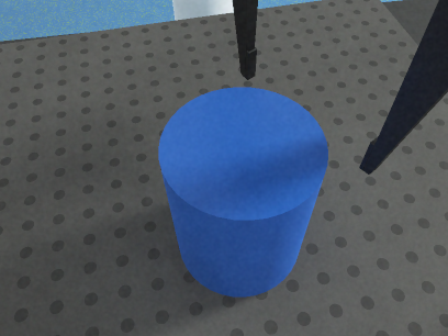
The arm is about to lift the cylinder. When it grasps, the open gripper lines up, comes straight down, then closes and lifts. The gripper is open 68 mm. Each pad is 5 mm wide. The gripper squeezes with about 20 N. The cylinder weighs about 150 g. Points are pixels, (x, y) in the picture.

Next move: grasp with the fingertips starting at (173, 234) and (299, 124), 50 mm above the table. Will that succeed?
Yes.
